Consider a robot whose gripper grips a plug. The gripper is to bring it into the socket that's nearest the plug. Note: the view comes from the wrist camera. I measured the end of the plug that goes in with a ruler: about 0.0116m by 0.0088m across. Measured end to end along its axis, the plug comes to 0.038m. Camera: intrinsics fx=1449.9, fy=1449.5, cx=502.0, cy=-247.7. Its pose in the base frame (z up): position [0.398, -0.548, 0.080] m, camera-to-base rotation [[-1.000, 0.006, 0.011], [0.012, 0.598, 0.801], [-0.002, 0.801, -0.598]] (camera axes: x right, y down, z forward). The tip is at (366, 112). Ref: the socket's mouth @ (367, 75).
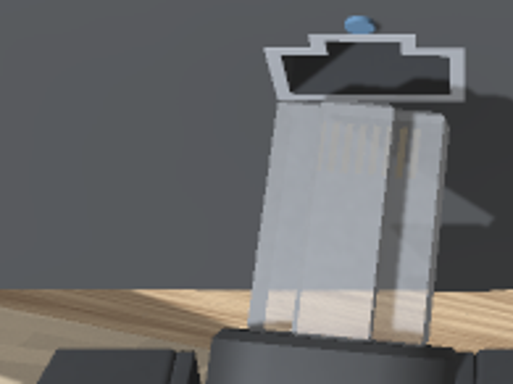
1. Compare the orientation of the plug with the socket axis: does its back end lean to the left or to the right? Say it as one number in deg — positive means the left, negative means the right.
3
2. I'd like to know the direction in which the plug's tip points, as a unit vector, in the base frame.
[-0.09, -0.26, -0.96]
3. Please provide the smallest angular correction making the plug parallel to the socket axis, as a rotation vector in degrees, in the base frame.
[15, -5, 0]
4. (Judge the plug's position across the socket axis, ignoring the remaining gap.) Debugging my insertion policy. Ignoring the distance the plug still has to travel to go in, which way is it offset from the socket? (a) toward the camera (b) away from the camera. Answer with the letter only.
b
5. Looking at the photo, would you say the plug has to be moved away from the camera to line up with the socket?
No
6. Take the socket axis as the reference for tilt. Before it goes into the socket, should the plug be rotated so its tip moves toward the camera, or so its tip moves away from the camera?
It should be rotated so its tip moves away from the camera.
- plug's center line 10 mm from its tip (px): (349, 260)
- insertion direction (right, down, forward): [0.00, -0.80, 0.60]
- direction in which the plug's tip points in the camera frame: [0.09, -0.93, 0.36]
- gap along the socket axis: 3 mm
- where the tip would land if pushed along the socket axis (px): (368, 79)
